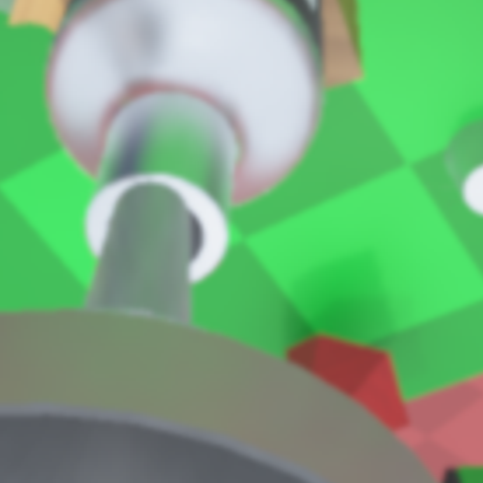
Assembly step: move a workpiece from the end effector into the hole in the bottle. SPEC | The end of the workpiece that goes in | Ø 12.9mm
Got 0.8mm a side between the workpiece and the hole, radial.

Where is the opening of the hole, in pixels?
(155, 234)

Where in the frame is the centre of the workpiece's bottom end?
(151, 215)

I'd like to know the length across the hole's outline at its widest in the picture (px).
99 px

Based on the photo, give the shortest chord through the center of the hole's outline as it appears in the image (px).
78 px

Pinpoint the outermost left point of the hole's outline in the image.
(106, 225)

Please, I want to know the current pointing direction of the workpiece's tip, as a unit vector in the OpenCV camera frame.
[0.11, -0.44, 0.89]

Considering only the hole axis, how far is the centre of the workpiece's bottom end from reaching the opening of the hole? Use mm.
10.4 mm

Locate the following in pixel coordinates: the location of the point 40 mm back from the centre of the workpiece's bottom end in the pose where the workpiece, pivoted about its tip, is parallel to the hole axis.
(105, 444)

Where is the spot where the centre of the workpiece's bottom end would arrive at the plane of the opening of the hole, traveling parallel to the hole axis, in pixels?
(159, 171)

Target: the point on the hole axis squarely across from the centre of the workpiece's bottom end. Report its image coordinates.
(146, 280)

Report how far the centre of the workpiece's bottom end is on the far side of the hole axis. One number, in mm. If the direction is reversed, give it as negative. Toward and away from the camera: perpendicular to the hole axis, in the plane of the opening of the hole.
-11.2

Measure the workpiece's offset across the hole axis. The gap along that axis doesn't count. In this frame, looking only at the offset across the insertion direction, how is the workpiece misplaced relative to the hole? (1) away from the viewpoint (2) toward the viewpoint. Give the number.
2

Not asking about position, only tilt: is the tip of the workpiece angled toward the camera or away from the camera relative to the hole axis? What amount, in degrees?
Away, 8°

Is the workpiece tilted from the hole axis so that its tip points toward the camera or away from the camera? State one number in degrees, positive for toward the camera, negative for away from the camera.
-8
